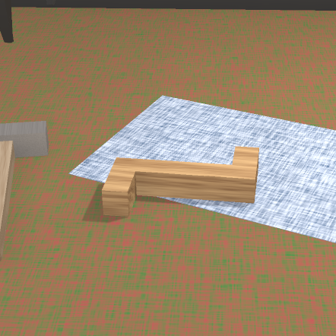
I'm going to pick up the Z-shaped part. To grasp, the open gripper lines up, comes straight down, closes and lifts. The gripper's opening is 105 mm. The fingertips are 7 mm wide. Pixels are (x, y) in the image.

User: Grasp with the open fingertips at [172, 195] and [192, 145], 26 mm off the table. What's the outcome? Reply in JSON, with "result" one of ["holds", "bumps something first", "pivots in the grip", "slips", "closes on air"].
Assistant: {"result": "holds"}
